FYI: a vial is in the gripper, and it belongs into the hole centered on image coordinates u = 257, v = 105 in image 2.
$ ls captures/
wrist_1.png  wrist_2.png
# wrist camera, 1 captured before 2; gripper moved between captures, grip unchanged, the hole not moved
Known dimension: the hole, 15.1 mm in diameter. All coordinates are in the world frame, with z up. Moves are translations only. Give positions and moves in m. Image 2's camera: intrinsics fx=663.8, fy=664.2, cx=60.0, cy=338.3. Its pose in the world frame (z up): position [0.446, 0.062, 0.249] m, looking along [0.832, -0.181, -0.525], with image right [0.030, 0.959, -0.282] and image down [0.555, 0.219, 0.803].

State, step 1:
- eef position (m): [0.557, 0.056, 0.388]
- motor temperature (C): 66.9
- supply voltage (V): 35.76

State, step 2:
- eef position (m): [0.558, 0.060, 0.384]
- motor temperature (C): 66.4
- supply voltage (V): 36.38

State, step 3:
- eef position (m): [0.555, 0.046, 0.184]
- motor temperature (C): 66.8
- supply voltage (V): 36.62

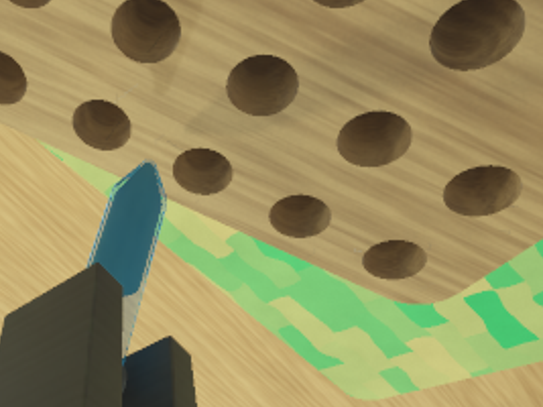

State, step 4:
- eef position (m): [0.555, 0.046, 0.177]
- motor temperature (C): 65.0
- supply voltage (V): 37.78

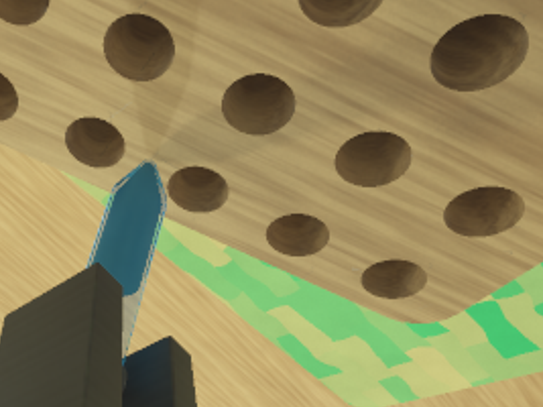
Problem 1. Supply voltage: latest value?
37.78 V
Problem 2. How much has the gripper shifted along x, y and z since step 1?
[-0.002, -0.010, -0.211]
